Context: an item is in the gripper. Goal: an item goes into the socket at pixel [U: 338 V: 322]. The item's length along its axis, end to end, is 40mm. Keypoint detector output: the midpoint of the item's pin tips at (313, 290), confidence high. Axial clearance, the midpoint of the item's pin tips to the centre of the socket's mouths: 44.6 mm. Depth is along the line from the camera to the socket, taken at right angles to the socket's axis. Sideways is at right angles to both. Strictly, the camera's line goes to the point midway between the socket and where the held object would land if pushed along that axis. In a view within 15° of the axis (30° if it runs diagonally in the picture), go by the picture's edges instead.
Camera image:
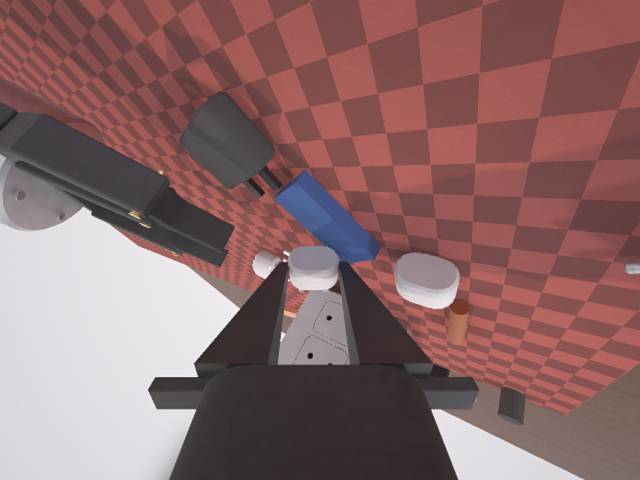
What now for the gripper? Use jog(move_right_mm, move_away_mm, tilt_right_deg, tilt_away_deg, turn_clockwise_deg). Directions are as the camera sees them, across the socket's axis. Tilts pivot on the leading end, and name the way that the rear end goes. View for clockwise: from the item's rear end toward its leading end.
jog(6.2, -13.5, -15, 1, 30)

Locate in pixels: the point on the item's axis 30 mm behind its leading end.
(313, 266)

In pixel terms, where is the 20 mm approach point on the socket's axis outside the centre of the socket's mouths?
(334, 313)

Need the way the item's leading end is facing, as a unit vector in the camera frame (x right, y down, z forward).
[0.00, 0.70, 0.72]

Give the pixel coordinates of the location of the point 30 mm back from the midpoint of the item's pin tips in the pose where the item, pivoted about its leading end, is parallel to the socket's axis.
(302, 270)

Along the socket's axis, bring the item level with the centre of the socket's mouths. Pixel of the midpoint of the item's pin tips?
(325, 312)
